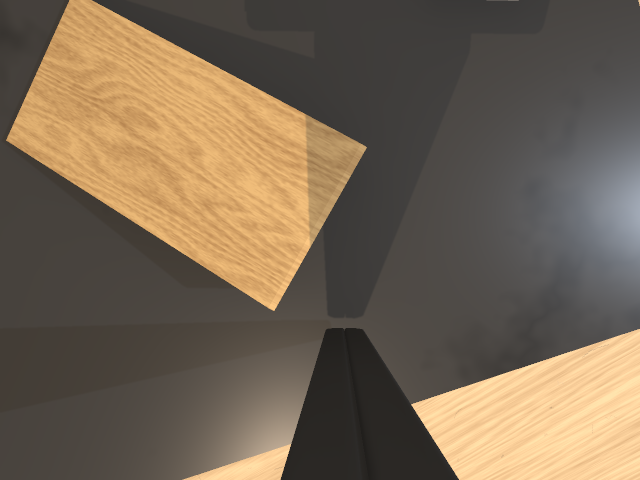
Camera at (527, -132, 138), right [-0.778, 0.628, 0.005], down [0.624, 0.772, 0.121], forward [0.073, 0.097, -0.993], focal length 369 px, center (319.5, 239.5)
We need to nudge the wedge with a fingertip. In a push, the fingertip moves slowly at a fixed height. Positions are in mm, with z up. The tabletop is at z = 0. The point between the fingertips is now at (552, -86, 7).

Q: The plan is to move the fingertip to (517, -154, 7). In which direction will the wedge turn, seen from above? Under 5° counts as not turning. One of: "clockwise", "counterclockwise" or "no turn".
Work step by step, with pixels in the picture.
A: The push goes from (344, 334) to (299, 124).
In the picture, it goes mostly up.
The center of mass is at (215, 167).
The push's line passes right of the center of mass.
Pushing up, right of the center of mass, turns it counterclockwise.
Answer: counterclockwise
